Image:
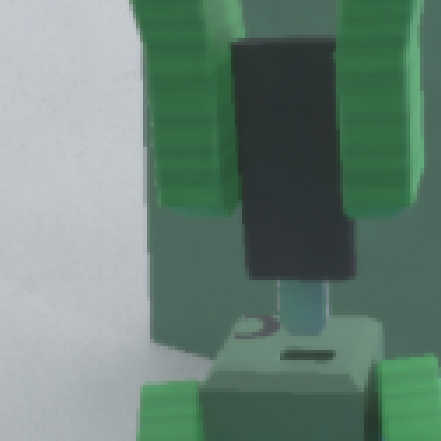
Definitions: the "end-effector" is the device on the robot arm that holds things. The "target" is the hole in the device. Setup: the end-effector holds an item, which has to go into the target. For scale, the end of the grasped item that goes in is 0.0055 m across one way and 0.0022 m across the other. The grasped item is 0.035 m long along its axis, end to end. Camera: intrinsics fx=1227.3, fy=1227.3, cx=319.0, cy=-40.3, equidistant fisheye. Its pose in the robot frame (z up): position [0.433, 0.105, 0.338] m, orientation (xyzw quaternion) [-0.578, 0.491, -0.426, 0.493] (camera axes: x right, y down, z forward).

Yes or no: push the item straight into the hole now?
Yes. It's lined up and straight, so slide it straight in.
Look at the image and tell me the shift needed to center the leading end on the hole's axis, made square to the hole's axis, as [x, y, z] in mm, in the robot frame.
[0.0, 0.0, 0.0]
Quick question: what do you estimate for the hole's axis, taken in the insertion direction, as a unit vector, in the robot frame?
[-0.02, -0.07, -1.00]
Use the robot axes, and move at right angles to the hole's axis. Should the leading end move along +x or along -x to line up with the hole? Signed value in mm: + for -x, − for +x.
0
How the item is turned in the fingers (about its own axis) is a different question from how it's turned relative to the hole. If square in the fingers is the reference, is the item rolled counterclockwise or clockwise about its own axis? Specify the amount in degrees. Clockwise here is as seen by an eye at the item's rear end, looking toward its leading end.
Can't tell exactly from this view: probably between 16° clockwise and 19° counterclockwise. A closer look or another angle would help.
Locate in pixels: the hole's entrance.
(306, 355)
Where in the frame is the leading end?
(305, 333)
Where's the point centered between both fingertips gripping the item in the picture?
(296, 201)
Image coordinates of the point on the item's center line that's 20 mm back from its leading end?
(295, 170)
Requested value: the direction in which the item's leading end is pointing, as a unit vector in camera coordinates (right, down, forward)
[0.05, 0.99, 0.12]
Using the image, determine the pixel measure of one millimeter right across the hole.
8.6
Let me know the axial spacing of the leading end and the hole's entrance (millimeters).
3
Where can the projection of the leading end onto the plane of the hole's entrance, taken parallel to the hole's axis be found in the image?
(306, 355)
